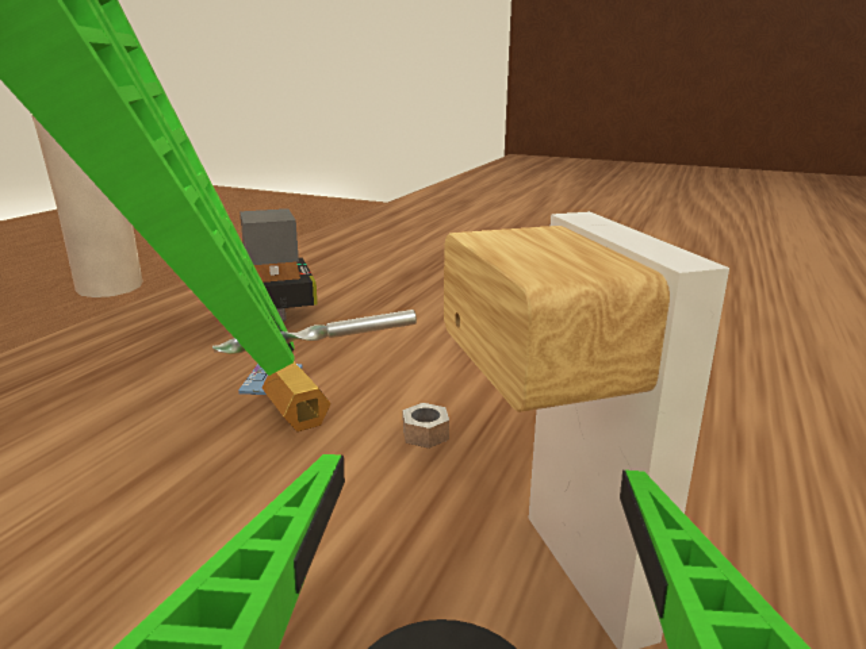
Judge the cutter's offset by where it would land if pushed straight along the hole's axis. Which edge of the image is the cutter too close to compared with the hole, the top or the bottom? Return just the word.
top

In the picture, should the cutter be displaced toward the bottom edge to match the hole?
Yes

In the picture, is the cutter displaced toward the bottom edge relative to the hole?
No

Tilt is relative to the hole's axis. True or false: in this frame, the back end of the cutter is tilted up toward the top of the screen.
False

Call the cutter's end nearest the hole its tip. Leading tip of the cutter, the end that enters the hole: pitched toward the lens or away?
Toward the lens

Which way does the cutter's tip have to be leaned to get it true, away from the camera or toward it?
Away

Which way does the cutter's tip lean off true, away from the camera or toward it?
Toward
